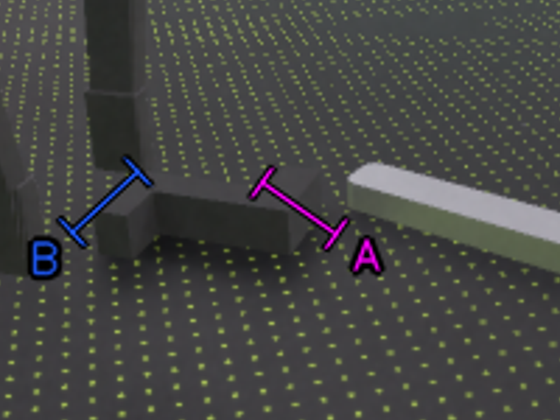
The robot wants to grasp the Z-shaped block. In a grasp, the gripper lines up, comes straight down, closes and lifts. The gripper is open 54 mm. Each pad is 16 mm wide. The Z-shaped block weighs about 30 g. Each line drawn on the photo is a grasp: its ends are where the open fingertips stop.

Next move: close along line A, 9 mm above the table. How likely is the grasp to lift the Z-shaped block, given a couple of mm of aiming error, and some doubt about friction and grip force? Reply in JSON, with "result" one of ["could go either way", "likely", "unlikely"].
{"result": "likely"}
